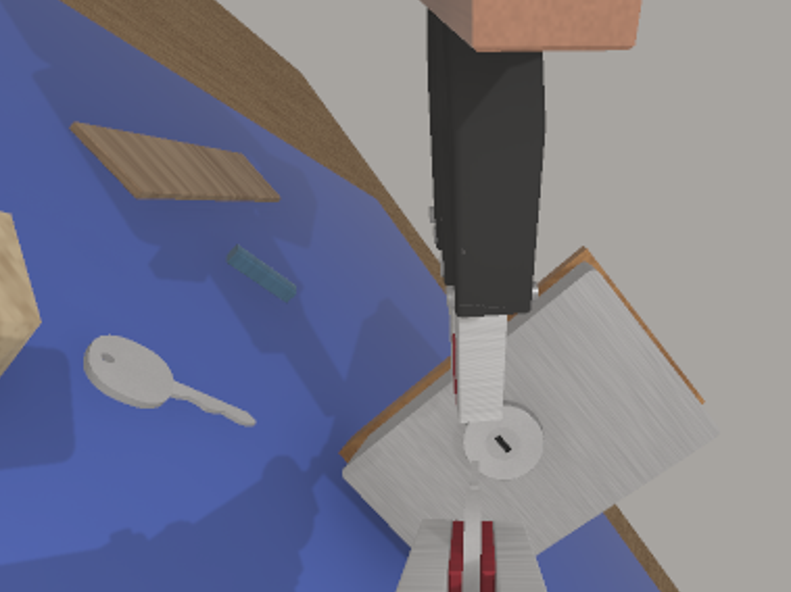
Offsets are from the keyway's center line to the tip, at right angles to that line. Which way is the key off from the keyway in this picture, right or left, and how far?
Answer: Left, 7.1 mm

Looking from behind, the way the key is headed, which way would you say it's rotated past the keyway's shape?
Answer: Clockwise.

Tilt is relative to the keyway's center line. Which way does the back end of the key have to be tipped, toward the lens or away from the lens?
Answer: Away from the lens

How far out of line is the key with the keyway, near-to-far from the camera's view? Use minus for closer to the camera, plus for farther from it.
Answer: -10.7 mm

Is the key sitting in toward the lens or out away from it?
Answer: in

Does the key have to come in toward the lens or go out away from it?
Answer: out

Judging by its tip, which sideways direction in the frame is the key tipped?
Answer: Left
